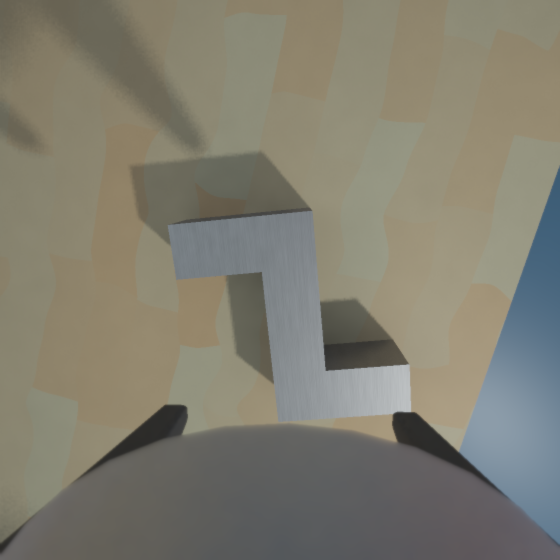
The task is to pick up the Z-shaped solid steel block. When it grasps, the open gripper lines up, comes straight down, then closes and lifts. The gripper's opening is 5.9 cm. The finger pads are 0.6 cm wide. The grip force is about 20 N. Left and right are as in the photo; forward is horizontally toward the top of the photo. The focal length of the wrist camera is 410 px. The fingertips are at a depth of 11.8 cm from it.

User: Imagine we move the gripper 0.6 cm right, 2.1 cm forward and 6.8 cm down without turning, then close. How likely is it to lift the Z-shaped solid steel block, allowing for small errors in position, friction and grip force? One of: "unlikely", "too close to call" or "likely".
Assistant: too close to call

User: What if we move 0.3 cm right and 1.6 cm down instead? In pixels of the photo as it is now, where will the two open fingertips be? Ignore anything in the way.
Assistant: [209, 387] and [391, 393]

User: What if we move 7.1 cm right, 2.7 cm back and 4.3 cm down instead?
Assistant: [393, 421] and [543, 426]

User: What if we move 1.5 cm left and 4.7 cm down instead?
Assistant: [181, 350] and [327, 354]

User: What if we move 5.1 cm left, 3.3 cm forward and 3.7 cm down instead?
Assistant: [70, 275] and [232, 278]
